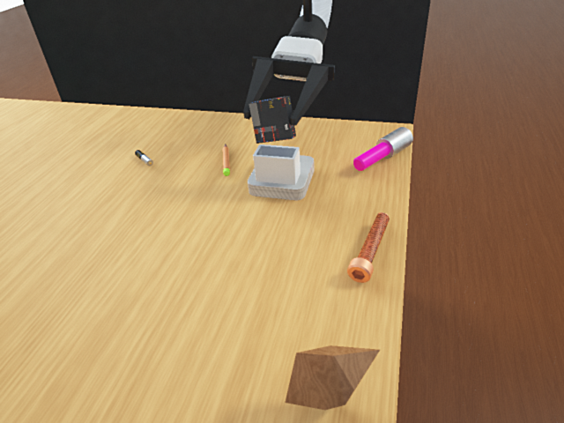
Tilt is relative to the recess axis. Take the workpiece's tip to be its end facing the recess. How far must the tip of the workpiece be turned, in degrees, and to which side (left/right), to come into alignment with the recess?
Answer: 6 degrees, left

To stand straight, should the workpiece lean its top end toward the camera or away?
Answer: toward
